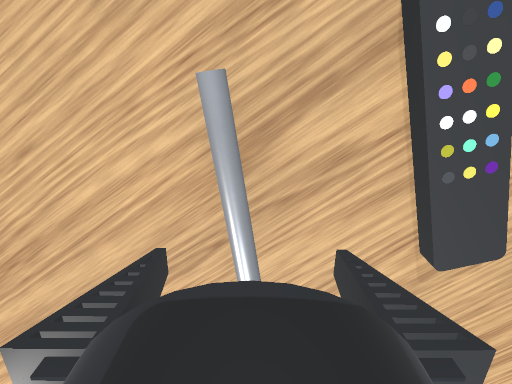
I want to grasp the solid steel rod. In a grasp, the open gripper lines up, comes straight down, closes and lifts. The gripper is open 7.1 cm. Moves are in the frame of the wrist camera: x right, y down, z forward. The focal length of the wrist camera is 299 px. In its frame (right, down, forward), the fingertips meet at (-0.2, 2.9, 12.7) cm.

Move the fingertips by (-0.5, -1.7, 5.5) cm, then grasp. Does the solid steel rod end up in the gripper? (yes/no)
no
